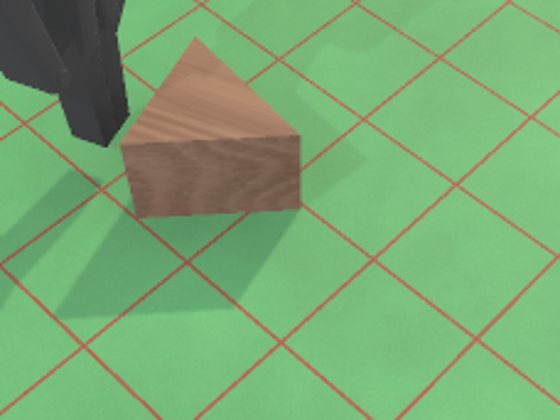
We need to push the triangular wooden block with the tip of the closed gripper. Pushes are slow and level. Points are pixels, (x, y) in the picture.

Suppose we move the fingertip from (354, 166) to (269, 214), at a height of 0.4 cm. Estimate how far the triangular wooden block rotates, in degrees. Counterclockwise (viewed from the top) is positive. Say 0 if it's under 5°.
-37
